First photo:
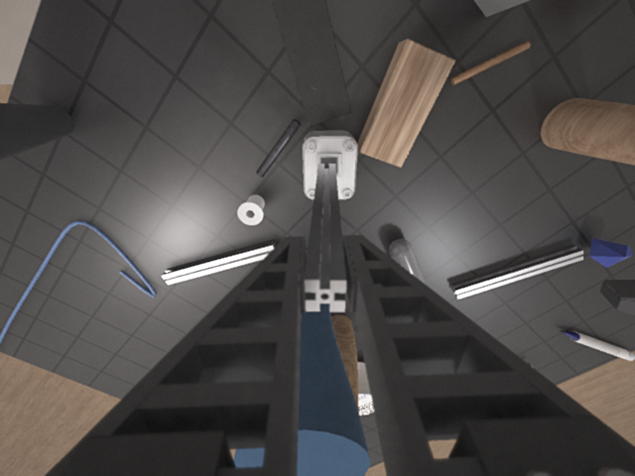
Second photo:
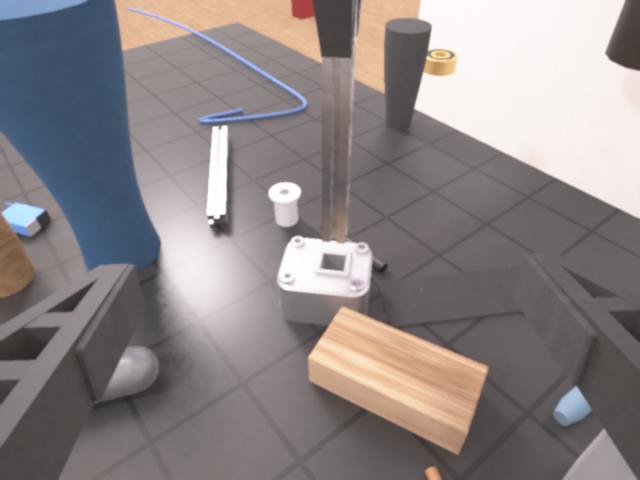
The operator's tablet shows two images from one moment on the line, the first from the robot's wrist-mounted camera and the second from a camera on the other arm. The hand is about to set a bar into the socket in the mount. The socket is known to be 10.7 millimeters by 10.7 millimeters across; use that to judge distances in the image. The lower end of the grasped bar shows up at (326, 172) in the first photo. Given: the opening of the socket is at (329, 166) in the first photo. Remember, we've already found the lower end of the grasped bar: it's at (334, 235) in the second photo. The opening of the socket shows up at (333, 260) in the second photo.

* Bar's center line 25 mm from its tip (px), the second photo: (336, 188)
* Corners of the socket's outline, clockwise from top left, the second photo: (323, 251), (346, 253), (343, 270), (320, 267)
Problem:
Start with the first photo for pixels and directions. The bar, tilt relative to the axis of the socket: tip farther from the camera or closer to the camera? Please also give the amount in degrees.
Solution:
0.6° farther
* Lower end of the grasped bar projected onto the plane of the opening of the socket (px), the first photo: (326, 165)
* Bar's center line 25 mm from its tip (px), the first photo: (326, 186)
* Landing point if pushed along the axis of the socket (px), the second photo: (334, 257)
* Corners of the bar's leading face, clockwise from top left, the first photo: (318, 163), (335, 163), (335, 180), (318, 180)
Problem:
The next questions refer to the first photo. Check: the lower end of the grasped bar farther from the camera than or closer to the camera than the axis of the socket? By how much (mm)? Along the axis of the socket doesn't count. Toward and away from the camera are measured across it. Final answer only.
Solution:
1 mm closer
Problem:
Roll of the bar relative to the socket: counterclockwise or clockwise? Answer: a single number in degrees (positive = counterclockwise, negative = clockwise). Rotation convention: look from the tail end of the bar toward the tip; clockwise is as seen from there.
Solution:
0.0
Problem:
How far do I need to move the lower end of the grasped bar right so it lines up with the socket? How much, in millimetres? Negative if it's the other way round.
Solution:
2
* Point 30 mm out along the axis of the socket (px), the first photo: (331, 182)
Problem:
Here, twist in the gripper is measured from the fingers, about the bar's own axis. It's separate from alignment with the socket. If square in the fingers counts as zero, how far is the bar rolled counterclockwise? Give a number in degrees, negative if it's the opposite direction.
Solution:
0.0
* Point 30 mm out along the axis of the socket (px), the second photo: (333, 209)
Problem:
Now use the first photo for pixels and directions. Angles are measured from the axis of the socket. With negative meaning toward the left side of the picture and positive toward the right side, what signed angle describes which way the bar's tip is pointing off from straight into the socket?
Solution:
+2.1°
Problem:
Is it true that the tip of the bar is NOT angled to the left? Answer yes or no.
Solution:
yes
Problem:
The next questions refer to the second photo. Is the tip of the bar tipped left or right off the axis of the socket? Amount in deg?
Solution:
0.6° left
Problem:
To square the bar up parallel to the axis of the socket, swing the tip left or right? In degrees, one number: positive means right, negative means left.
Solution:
0.6
